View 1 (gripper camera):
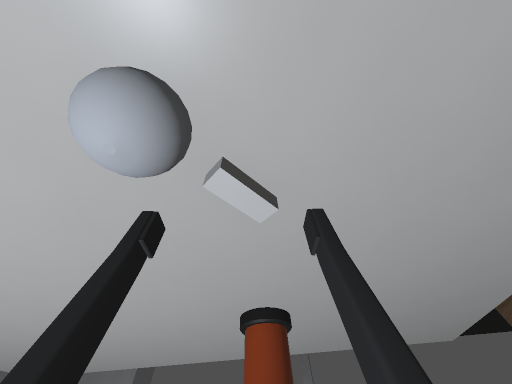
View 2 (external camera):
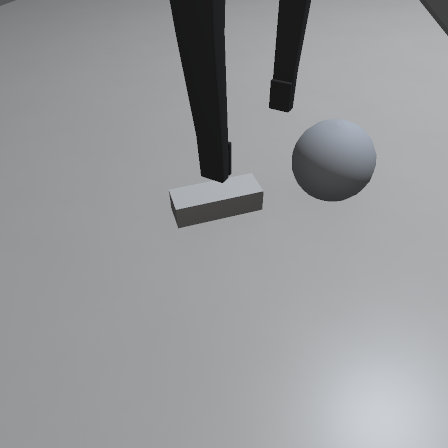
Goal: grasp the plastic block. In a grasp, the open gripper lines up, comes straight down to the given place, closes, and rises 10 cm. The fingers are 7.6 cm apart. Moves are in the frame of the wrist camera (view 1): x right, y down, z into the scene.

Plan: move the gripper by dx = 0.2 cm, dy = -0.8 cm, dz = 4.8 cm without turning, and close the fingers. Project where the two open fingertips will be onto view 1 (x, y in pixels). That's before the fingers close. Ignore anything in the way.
(194, 200) and (292, 199)

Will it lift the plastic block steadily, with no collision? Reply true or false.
false
